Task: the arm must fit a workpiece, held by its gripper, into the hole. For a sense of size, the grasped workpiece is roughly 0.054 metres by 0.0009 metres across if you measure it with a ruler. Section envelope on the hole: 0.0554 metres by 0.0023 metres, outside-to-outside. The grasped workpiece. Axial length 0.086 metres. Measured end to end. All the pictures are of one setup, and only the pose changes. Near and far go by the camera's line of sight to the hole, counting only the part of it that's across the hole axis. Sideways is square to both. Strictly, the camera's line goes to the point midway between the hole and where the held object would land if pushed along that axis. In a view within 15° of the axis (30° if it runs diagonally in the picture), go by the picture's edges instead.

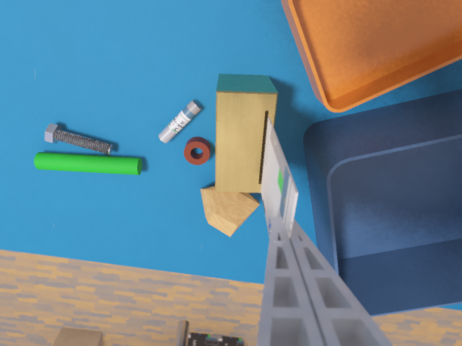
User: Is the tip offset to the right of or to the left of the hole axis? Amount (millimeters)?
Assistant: 0.0 mm
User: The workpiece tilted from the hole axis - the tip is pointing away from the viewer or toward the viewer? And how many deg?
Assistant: 0°
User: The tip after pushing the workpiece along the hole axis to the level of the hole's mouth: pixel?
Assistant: (263, 149)

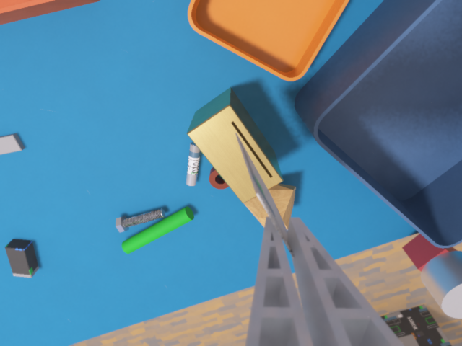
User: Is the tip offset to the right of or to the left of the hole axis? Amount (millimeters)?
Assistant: 0.2 mm left
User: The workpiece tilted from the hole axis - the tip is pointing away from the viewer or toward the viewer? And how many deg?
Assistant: 4° away
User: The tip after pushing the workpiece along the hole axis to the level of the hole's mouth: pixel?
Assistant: (252, 150)

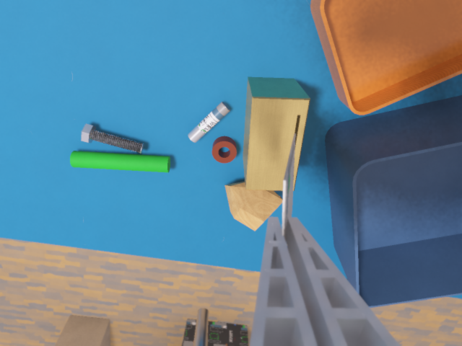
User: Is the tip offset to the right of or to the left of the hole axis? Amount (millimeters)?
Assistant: 5.5 mm left
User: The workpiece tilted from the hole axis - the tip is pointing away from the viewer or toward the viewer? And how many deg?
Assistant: 16° away
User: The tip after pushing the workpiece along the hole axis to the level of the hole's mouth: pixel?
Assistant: (286, 155)

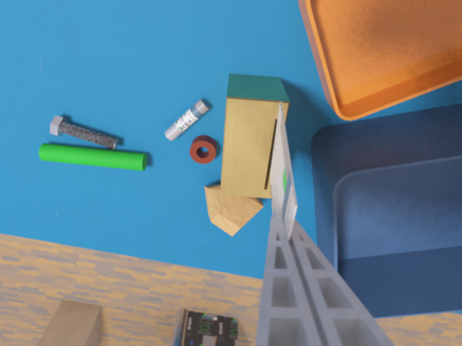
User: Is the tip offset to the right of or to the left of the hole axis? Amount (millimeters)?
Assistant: 4.8 mm right
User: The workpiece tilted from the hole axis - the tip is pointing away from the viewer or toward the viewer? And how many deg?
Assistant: 5° toward
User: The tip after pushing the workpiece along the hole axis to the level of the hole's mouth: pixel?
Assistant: (274, 137)

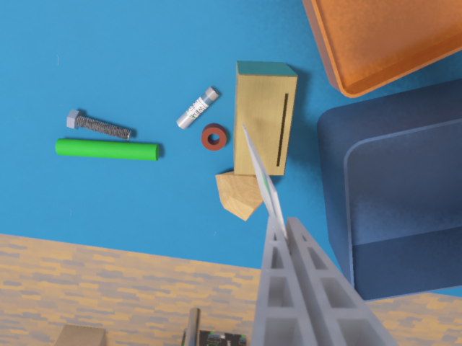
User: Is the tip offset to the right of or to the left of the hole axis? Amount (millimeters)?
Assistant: 24.6 mm left
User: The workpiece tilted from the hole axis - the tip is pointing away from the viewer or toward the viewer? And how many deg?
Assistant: 1° away
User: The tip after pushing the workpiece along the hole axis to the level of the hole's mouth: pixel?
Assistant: (250, 147)

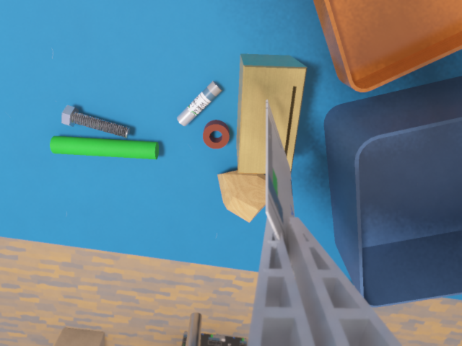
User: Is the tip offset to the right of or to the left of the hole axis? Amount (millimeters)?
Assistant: 8.1 mm left
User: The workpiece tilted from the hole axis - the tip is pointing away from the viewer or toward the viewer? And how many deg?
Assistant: 8° toward
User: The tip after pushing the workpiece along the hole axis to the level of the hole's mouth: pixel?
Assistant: (275, 128)

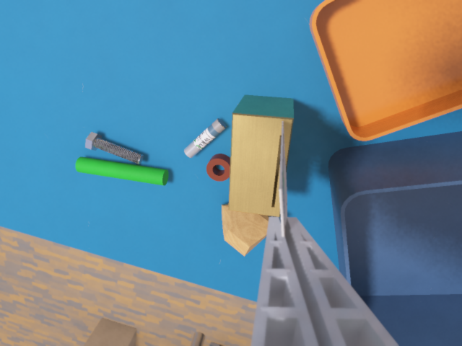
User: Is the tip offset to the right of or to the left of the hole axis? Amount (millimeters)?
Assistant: 4.4 mm right
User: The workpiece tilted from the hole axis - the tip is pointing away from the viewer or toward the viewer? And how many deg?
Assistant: 0°
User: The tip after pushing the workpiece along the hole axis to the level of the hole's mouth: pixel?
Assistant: (284, 159)

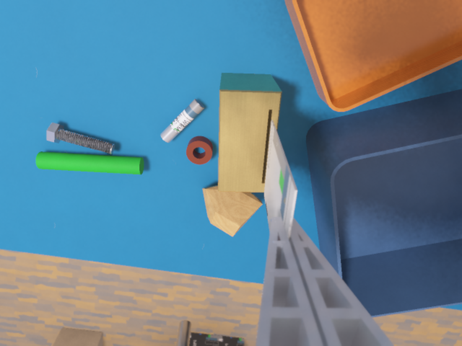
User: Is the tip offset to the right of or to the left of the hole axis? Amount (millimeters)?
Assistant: 0.8 mm left
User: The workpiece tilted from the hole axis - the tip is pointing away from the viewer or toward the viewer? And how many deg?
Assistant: 2° away
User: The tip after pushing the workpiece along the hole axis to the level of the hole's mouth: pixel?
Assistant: (266, 153)
